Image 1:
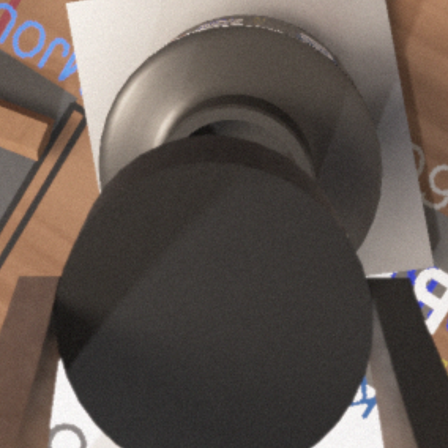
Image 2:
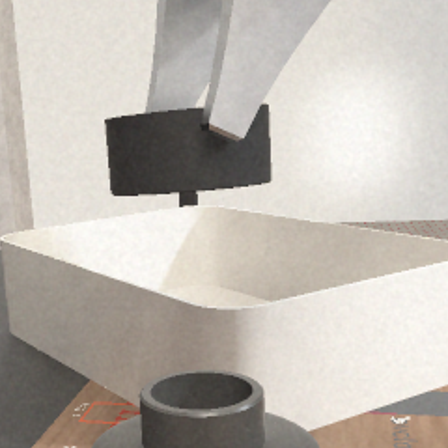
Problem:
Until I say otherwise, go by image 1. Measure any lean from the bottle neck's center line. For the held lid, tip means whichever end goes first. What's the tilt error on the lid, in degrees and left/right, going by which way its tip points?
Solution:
5° left

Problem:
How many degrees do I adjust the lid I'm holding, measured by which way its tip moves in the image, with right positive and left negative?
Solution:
5°

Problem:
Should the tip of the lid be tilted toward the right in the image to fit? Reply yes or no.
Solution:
yes

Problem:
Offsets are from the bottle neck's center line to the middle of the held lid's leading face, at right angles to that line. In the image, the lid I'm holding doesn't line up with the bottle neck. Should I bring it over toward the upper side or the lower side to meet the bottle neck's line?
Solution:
lower

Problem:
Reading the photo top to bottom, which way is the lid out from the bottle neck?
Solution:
Toward the top
